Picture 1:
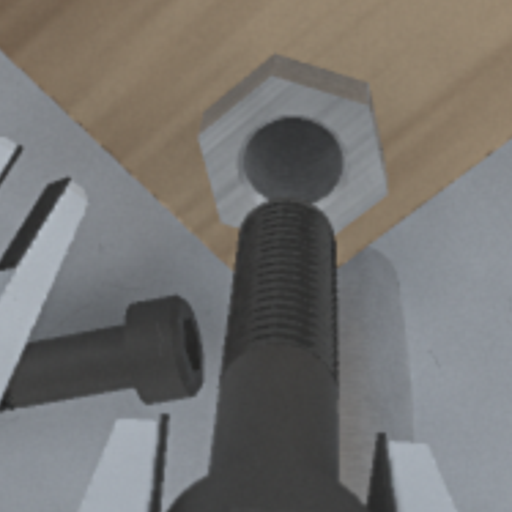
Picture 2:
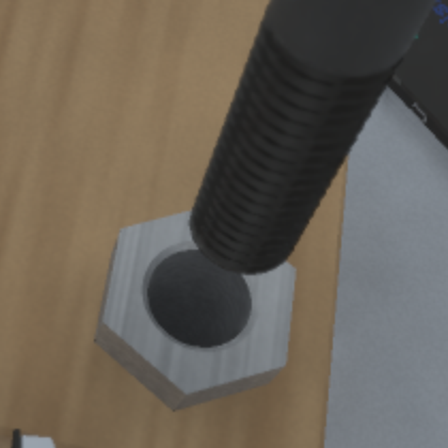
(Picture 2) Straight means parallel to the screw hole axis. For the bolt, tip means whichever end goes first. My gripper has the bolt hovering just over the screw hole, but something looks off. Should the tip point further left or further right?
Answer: Further left.

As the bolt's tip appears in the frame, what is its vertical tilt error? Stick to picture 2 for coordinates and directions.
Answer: Tip tilted down
